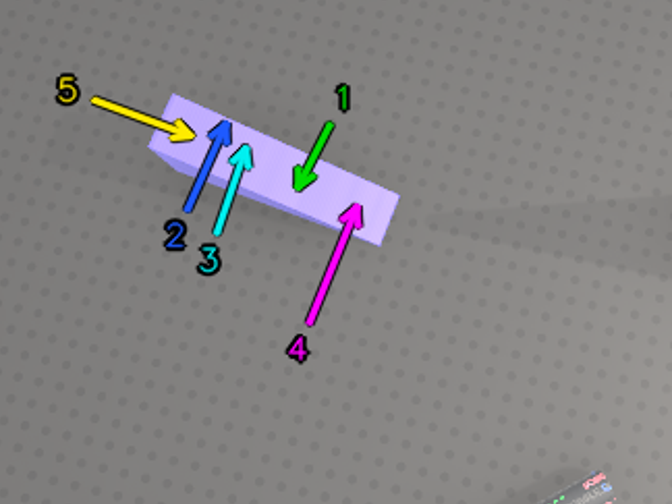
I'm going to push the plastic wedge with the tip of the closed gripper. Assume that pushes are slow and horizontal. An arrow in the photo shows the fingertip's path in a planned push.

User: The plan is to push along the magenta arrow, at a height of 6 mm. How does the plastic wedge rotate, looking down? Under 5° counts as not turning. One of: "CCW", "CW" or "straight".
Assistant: CCW
